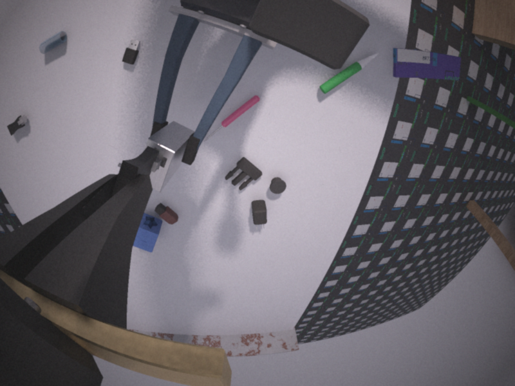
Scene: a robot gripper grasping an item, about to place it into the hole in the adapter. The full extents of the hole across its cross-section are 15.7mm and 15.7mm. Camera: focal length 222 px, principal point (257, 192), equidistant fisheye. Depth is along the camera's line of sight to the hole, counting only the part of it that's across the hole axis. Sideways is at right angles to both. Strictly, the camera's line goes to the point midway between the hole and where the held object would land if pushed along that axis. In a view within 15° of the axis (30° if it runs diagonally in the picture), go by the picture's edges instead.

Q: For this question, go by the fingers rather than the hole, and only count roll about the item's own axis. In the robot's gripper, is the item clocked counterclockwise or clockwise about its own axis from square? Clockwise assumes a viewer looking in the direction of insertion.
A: clockwise
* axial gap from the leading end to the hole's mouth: 2 mm

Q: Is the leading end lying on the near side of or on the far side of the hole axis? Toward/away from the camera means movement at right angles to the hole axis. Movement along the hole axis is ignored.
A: far side

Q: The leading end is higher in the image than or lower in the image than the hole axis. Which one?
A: higher

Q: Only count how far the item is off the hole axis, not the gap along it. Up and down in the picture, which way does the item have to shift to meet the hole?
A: Down

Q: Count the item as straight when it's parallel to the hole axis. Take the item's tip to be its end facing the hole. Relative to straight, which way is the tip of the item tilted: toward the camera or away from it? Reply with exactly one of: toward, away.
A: away
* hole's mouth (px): (156, 158)
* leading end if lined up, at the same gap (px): (155, 160)

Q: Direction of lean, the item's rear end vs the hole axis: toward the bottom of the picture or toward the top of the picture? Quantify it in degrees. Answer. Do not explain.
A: up, 1°
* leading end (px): (152, 159)
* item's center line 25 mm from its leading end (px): (142, 167)
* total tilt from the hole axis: 18°
